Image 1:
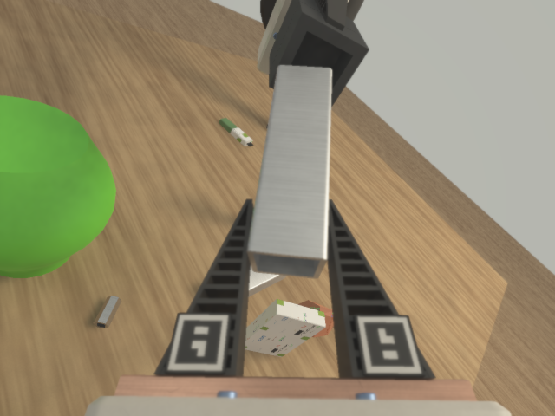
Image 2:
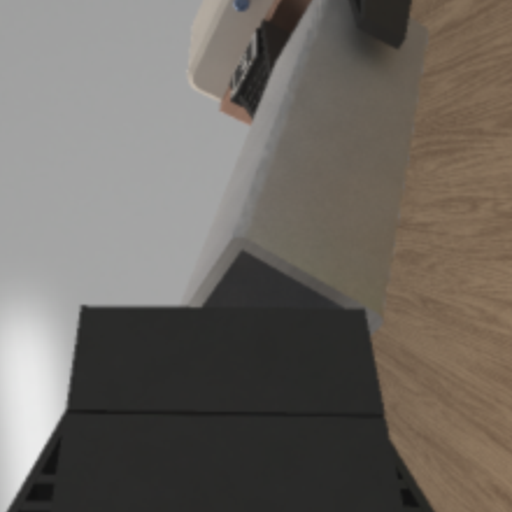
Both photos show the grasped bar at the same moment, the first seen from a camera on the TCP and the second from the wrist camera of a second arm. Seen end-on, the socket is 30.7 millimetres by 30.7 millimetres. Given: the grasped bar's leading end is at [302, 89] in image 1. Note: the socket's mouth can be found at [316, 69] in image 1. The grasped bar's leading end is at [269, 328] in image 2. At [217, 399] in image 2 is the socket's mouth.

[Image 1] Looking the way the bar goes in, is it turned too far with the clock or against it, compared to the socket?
Against it
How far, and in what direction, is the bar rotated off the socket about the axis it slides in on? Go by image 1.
25 degrees counterclockwise
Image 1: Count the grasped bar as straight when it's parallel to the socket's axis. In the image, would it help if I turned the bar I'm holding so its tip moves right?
No
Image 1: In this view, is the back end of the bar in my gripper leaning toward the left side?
Yes
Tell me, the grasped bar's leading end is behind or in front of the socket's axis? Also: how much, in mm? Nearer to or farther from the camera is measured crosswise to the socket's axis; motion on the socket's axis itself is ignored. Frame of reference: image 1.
Behind, 3.8 mm
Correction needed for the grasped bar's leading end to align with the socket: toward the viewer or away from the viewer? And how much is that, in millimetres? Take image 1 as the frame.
Toward, 3.8 mm
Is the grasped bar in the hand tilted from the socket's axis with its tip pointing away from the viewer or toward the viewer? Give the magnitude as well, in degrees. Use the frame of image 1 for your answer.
Toward, 11 deg
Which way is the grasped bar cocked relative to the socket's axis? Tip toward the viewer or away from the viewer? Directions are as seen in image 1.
Toward
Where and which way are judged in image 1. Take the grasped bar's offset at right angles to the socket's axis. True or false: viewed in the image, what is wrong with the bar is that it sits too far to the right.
False
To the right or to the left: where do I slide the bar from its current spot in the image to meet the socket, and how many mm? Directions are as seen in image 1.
To the right, 10.1 mm
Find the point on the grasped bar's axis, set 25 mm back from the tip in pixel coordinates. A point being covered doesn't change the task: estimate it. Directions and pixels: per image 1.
[299, 120]
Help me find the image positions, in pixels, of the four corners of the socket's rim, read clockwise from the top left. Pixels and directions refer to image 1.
[306, 30], [353, 55], [324, 101], [282, 81]
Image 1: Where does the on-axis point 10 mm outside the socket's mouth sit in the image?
[318, 76]
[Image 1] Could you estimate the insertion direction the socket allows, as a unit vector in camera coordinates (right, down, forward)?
[0.00, -0.76, 0.65]
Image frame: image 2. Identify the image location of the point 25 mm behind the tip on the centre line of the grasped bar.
[293, 243]
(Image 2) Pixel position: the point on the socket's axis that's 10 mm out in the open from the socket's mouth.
[216, 359]
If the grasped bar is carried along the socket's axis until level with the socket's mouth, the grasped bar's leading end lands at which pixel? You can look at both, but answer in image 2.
[273, 380]
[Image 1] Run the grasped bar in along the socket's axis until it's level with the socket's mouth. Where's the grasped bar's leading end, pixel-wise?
[301, 79]
